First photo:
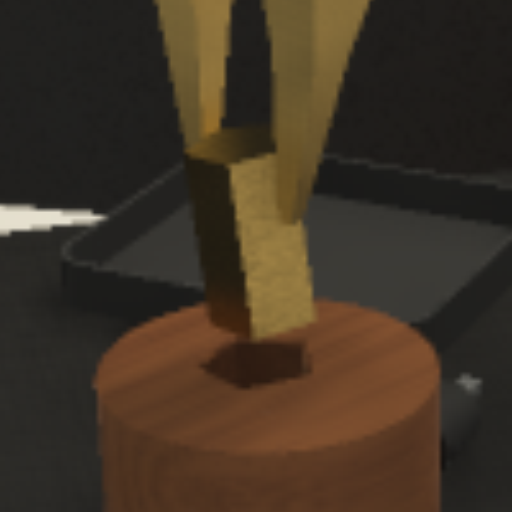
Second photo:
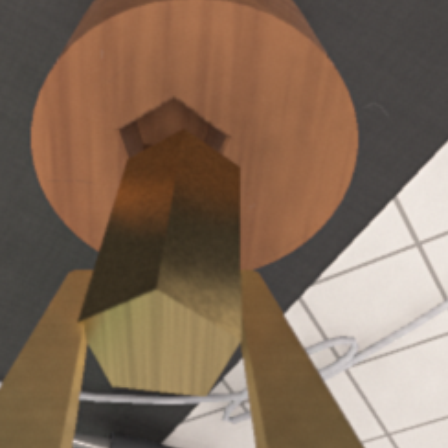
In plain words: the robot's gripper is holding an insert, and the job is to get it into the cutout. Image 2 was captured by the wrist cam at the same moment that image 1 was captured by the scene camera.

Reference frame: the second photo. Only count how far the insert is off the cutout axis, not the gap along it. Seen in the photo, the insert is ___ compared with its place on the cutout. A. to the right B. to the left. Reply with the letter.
A
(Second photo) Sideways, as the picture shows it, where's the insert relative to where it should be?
Too far right
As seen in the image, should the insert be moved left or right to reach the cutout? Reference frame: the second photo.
Left
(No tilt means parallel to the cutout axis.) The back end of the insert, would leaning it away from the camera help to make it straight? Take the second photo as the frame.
No
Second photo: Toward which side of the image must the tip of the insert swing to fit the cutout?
Left
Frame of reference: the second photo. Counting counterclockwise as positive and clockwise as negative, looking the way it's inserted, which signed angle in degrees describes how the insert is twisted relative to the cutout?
2°
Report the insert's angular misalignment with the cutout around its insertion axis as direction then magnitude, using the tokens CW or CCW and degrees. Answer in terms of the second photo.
CCW 2
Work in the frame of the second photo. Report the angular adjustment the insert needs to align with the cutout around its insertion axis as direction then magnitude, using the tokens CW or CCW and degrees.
CW 2
